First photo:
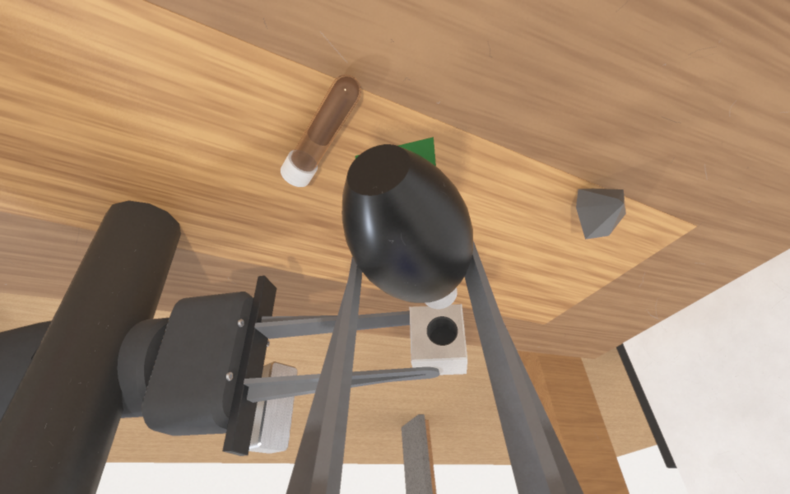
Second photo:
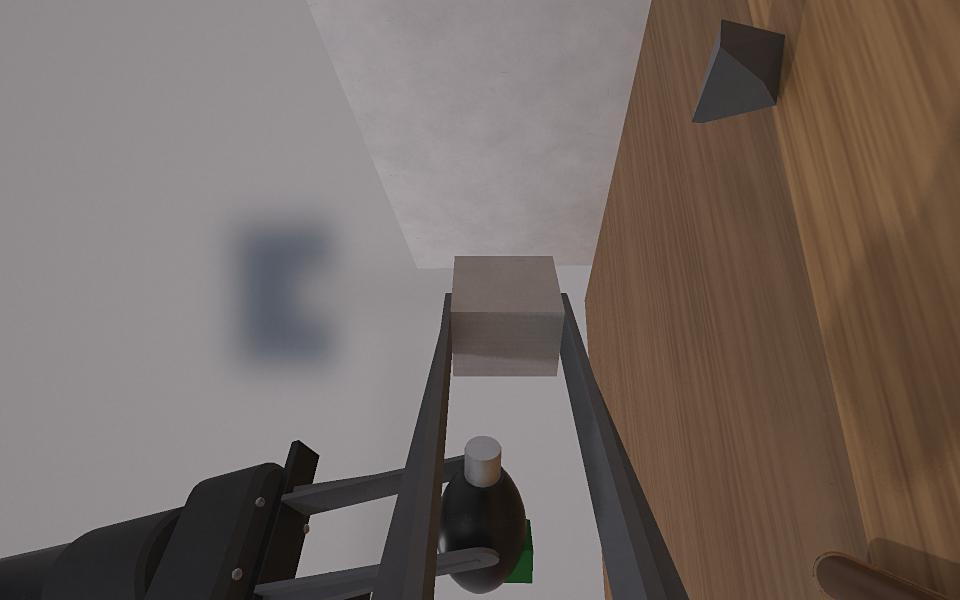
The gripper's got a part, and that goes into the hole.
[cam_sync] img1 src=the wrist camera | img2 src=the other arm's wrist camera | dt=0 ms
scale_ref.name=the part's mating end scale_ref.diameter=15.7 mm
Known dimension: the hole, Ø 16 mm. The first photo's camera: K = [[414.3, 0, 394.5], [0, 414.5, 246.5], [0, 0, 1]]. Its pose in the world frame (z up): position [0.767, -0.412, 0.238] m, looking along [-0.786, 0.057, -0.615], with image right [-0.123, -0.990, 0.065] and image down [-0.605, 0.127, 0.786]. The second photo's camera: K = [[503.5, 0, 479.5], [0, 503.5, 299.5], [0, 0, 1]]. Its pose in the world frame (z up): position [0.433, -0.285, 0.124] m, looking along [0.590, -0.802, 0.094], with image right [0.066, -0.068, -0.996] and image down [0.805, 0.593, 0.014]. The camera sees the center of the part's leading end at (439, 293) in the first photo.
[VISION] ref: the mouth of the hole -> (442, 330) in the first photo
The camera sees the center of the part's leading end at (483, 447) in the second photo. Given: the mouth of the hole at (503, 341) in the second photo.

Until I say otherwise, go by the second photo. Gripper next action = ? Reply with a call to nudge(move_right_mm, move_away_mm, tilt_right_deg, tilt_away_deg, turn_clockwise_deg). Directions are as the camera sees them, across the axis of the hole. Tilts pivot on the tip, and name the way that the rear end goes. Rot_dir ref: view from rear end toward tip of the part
nudge(6.9, 0.3, 1, 11, 0)
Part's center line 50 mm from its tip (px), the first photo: (409, 231)
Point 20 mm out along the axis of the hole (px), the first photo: (441, 316)
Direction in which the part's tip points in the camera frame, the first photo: [0.30, 0.51, 0.81]
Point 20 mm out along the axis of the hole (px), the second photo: (501, 381)
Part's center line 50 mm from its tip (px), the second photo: (480, 530)
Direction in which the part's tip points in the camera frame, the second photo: [0.02, -0.90, -0.44]
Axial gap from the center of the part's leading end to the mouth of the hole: 59.7 mm
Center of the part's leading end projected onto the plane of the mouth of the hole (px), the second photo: (483, 341)
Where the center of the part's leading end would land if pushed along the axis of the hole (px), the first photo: (442, 342)
